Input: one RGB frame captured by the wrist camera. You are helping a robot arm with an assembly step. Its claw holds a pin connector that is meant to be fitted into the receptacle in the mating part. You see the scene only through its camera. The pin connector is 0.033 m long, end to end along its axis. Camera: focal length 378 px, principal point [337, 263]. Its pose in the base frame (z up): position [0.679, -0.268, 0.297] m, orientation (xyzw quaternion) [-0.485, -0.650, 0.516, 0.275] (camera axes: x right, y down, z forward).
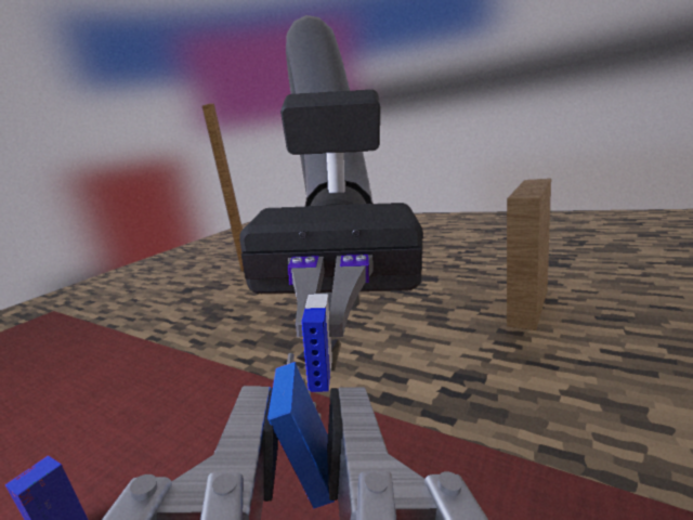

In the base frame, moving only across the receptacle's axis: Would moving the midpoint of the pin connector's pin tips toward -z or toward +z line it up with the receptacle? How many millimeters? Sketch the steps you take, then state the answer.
Move to the right ≈ 2.0 mm, along [-0.33, 0.89, -0.31]
Move away from the viewer ≈ 4.9 mm, along [0.06, -0.31, -0.95]
z: 2.0 × -0.31 + 4.9 × -0.95 = -5.3 mm
=> -z, 5.3 mm
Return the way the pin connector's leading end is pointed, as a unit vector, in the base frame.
[-0.90, -0.44, -0.02]
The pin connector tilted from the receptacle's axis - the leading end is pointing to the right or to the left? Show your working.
Leading end at [305, 386]
30 mm back along its center line: [302, 454]
If it were straight, that would be at [290, 462]
The difference has a component of 10.5 px to the right
At about 3.78 px/mm, that's 10.5 / 3.78 = 2.8 mm
Its rear end leans asin(2.8 / 30) = 5° that way, so its leading end points to the left
=> left
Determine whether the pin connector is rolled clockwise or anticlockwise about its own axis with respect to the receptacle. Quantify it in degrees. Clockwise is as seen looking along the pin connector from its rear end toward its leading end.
anticlockwise, 17 degrees
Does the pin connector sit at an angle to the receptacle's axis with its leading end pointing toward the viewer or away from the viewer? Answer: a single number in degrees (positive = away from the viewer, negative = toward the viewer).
6
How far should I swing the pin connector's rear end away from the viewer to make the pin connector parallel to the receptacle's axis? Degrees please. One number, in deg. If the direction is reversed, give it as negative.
6
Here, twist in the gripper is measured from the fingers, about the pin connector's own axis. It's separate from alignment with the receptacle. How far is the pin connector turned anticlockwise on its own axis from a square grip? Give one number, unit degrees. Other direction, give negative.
23
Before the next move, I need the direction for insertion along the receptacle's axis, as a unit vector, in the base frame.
[-0.94, -0.33, 0.04]
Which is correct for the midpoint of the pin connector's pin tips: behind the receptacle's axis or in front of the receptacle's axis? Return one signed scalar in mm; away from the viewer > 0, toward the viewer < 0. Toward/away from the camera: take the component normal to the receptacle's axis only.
-4.9
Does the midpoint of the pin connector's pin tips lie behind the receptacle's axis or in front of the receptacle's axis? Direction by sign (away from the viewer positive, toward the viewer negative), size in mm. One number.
-4.9
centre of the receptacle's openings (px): [315, 358]
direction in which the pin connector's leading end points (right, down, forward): [-0.06, -0.29, 0.96]
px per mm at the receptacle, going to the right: 2.5
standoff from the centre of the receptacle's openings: 23.1 mm
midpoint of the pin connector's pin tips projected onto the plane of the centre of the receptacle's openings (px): [312, 347]
